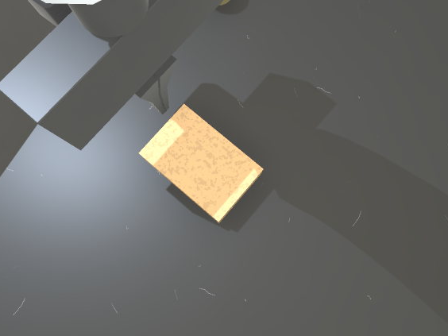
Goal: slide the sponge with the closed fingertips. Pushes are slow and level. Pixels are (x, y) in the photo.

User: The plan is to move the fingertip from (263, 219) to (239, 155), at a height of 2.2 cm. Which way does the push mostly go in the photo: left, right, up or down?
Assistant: up

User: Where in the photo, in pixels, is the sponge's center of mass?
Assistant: (201, 164)

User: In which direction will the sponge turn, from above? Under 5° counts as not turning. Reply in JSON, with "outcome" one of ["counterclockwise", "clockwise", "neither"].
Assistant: {"outcome": "counterclockwise"}
